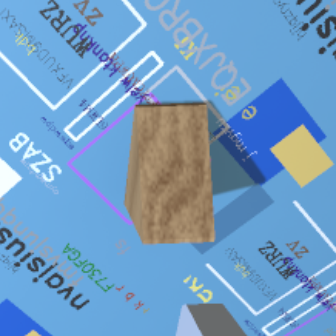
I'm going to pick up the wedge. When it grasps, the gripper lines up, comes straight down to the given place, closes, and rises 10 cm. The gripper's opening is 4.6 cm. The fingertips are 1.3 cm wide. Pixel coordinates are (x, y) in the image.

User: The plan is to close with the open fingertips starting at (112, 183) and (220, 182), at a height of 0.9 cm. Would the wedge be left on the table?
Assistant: No
